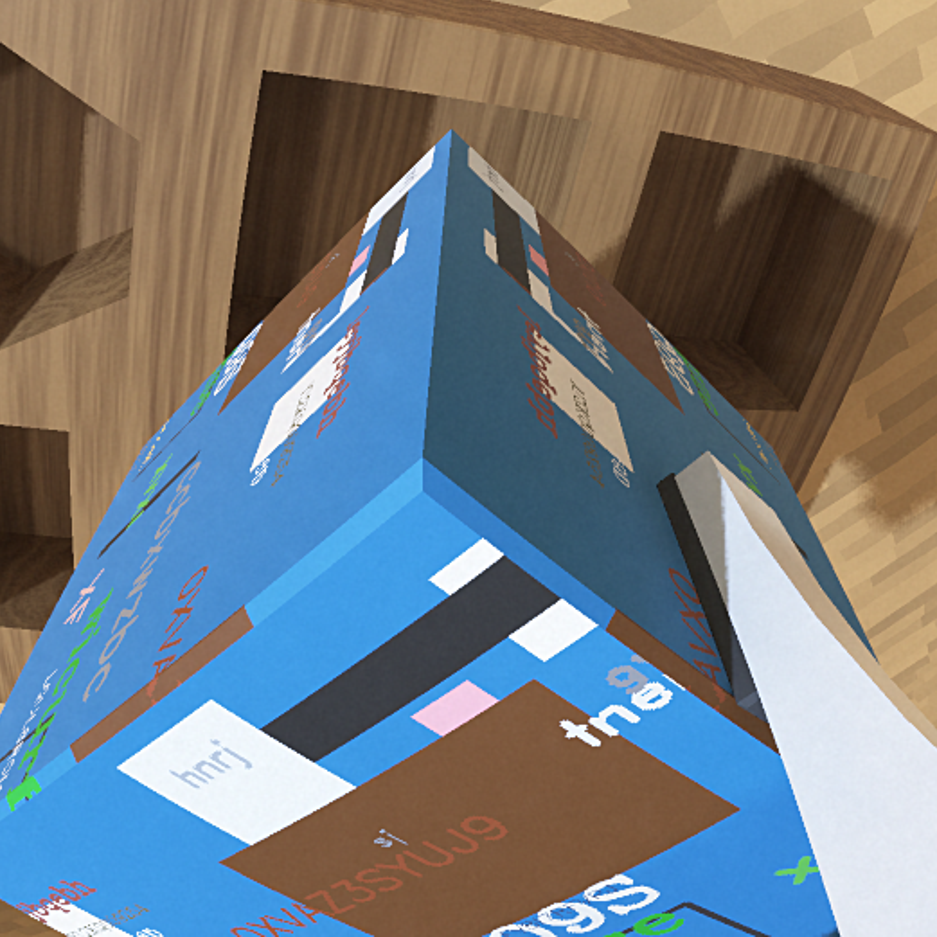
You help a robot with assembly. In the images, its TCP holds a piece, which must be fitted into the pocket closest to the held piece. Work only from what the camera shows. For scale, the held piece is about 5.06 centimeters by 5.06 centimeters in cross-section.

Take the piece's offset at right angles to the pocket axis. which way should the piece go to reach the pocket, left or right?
right
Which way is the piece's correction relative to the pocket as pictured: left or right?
Right
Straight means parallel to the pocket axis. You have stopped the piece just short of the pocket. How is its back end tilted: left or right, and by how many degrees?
Left, 11°
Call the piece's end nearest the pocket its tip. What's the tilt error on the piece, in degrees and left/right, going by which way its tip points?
11° right
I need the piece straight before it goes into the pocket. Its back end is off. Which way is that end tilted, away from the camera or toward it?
Toward the camera.
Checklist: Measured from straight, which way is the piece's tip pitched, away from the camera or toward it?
The tip is pitched 9° away from the camera.
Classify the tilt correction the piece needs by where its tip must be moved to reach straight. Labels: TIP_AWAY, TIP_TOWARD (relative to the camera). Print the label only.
TIP_TOWARD
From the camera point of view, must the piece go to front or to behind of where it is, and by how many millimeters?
To behind, 2 mm
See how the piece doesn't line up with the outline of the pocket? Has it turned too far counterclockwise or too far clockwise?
clockwise
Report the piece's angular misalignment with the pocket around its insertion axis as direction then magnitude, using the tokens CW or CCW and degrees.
CW 32
